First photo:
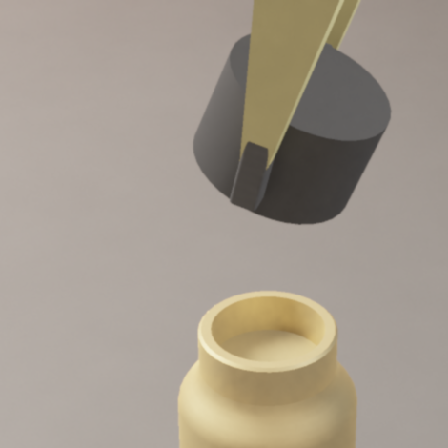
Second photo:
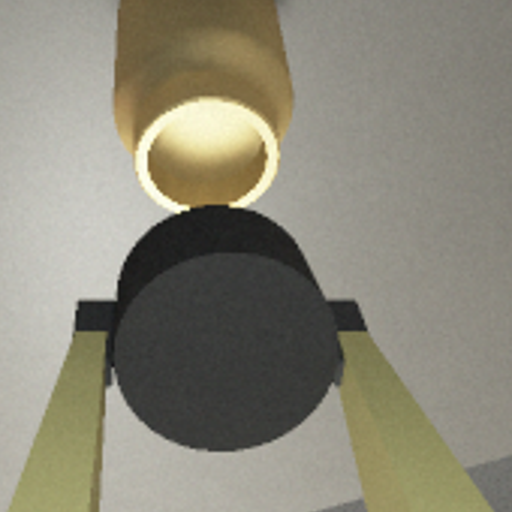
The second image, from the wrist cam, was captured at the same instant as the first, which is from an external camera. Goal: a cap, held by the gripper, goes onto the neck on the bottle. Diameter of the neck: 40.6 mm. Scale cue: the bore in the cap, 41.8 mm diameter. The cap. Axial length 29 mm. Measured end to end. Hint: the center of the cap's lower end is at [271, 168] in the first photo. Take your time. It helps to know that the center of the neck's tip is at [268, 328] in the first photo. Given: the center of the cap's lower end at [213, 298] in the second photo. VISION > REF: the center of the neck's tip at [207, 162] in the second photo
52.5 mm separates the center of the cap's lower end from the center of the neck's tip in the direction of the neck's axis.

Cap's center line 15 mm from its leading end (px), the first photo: [291, 126]
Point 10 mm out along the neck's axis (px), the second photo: [208, 185]
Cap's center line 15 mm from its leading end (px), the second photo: [219, 326]
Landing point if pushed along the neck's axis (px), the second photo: [203, 160]
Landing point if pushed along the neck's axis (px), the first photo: [270, 326]
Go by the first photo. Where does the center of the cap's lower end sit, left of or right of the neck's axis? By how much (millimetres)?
1 mm right
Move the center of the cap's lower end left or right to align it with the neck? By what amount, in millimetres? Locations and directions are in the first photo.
1 mm left
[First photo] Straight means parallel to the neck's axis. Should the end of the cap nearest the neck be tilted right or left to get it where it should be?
right
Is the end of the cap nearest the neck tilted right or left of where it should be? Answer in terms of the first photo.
left
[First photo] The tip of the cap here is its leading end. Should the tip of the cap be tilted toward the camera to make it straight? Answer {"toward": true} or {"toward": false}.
{"toward": true}
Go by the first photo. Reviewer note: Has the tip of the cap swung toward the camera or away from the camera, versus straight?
The tip has swung 7° away from the camera.
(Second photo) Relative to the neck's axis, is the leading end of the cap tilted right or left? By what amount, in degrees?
3 degrees left
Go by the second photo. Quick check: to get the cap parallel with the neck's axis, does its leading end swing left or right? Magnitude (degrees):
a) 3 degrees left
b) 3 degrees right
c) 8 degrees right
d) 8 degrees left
b
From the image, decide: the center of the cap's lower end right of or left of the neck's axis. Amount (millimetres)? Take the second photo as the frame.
1 mm left
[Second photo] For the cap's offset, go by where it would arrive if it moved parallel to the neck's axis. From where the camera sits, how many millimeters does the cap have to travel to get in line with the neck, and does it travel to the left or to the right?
1 mm, to the right
